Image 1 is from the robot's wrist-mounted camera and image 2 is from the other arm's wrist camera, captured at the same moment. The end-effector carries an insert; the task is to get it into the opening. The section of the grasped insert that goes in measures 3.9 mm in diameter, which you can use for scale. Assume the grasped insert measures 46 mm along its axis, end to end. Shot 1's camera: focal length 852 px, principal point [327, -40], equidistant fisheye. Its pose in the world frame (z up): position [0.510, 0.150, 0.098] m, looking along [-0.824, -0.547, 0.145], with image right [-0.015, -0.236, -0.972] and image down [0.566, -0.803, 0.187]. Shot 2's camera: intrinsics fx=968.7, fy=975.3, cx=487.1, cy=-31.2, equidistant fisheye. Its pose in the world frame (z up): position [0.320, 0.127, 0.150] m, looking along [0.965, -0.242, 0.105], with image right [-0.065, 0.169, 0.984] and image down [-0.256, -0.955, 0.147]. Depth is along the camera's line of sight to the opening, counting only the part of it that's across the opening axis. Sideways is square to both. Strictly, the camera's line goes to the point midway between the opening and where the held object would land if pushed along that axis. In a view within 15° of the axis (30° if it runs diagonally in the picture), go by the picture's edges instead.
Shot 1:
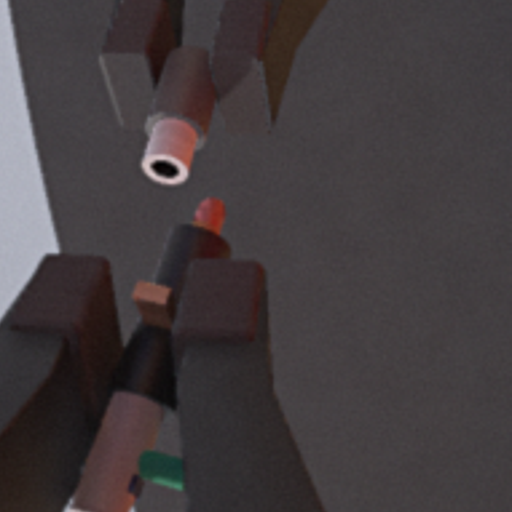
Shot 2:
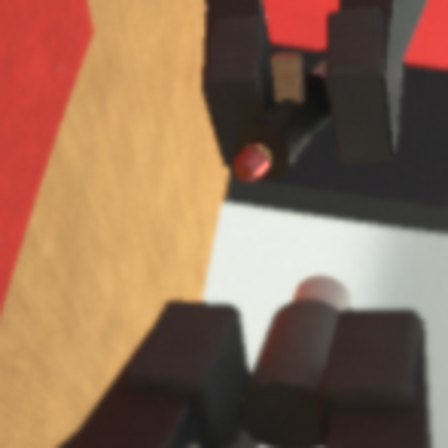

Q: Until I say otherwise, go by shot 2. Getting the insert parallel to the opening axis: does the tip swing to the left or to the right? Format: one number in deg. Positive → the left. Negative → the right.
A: -7
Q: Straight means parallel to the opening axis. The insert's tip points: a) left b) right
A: a
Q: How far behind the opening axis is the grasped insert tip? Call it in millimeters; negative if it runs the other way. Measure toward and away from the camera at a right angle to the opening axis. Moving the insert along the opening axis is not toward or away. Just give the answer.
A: -4.3
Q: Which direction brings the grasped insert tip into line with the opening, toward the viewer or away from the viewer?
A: away
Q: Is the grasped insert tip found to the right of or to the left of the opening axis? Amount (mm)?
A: left, 16.1 mm
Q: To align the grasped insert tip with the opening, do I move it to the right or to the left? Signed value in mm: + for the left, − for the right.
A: -16.1
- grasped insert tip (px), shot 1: [215, 203]
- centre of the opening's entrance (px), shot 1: [165, 169]
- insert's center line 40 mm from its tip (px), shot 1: [114, 471]
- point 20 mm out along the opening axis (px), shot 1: [136, 272]
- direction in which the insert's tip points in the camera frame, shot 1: [0.22, -0.61, 0.76]
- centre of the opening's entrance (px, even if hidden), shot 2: [323, 300]
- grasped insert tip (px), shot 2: [243, 171]
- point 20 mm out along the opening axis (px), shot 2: [346, 225]
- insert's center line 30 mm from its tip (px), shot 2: [311, 100]
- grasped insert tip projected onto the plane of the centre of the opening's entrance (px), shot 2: [215, 219]
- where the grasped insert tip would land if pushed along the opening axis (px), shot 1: [232, 127]
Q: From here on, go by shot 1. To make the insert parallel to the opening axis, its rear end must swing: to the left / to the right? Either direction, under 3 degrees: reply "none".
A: right
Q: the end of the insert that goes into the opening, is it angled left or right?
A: right
